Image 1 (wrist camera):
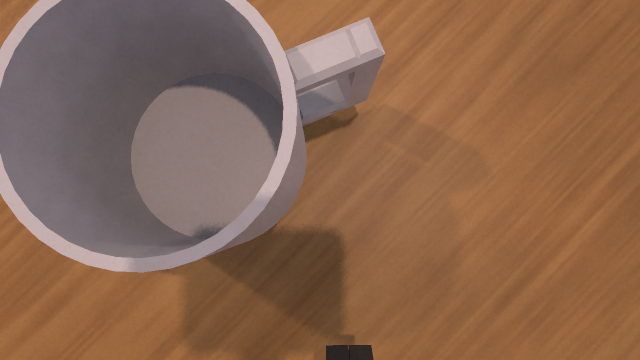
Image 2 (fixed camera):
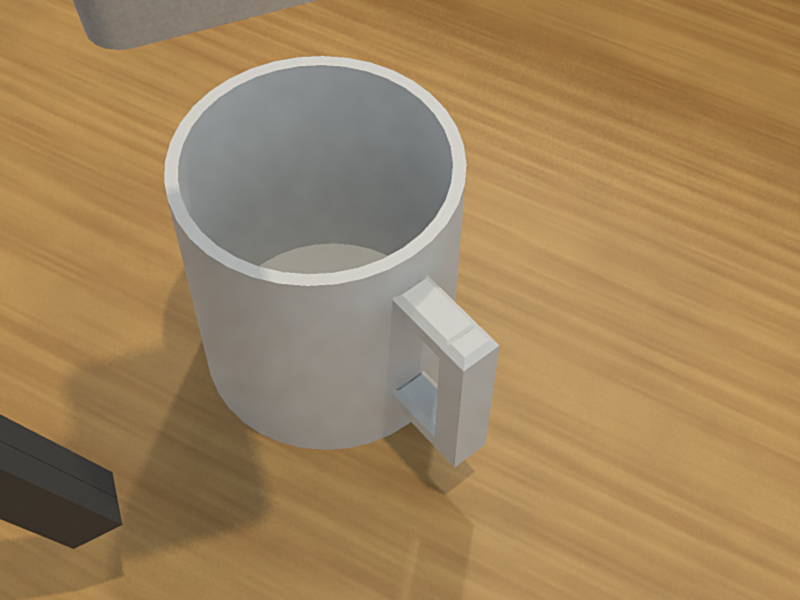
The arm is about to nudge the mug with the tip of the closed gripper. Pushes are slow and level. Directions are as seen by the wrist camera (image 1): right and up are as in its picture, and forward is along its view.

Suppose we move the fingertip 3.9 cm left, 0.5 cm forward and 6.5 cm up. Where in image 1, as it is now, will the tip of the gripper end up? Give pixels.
(241, 177)

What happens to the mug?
It slides along with almost no turn.

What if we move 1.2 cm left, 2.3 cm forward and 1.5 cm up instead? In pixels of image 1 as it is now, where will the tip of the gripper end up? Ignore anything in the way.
(315, 300)

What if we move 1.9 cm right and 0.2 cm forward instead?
(400, 357)

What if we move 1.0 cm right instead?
(375, 359)
